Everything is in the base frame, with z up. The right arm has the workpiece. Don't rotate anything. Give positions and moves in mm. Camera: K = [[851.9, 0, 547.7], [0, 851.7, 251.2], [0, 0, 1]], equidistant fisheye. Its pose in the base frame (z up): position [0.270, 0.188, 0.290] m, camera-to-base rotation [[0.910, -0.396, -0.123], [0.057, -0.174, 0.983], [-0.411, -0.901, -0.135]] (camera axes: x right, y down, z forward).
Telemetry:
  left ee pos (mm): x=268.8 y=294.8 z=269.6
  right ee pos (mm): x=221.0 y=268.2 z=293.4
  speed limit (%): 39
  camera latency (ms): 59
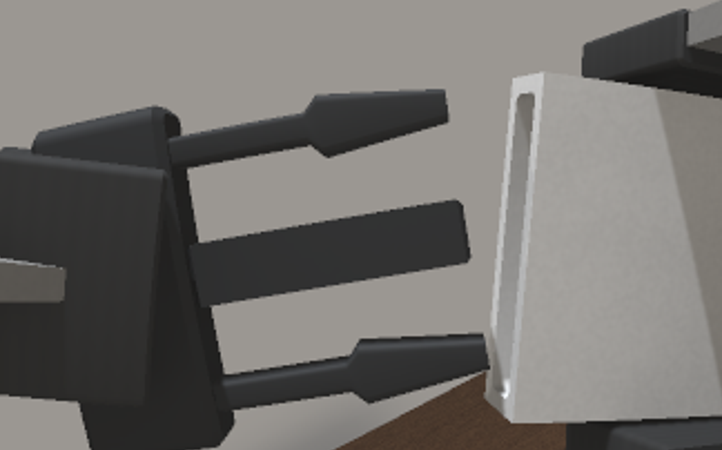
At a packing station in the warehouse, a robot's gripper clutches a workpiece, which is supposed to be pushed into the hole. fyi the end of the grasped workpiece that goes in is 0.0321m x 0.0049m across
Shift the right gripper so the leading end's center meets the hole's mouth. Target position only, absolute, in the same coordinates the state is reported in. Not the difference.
x=223.9 y=272.4 z=289.5
